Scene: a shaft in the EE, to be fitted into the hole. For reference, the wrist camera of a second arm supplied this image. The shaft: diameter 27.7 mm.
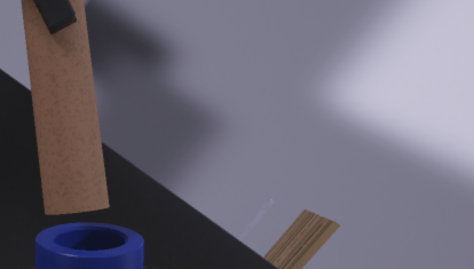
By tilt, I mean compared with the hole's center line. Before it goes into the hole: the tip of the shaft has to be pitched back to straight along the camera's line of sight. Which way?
Away from the lens
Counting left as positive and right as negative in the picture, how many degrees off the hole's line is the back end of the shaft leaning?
7°
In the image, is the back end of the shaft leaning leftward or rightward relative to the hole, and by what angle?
Leftward, 7°
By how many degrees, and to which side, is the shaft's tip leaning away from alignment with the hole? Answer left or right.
7 degrees, right
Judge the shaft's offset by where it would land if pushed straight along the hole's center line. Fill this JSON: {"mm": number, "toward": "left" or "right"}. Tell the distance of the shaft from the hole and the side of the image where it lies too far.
{"mm": 5, "toward": "left"}
